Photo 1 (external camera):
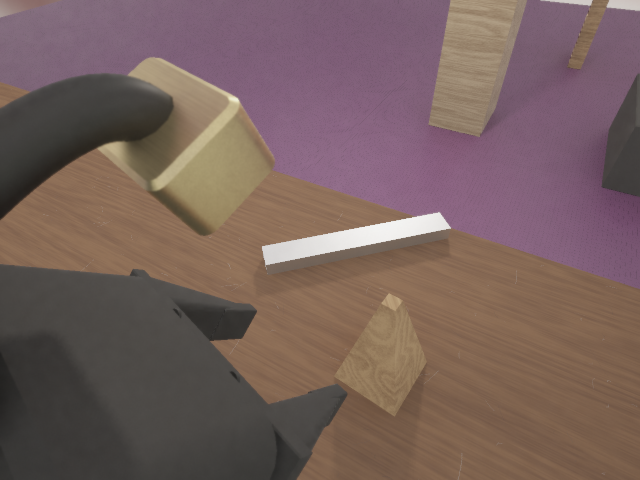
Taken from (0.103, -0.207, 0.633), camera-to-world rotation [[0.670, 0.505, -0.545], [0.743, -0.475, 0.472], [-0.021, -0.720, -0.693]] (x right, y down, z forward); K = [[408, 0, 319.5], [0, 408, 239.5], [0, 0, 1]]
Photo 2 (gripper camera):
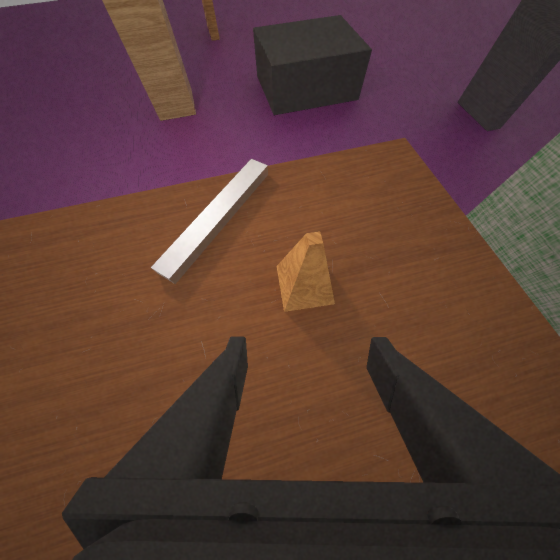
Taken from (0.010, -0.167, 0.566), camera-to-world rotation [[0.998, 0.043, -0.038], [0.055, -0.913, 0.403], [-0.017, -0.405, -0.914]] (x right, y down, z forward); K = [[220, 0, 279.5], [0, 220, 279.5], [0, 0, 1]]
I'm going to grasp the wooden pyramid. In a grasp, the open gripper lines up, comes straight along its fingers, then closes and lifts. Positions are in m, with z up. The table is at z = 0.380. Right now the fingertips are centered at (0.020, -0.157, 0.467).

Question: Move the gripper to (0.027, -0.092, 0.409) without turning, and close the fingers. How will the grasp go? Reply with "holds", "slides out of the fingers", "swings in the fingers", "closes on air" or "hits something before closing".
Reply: holds

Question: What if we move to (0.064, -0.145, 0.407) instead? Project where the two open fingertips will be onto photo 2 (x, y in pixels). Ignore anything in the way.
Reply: (325, 347) and (400, 347)

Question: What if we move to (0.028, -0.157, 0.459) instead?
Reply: (267, 355) and (380, 355)
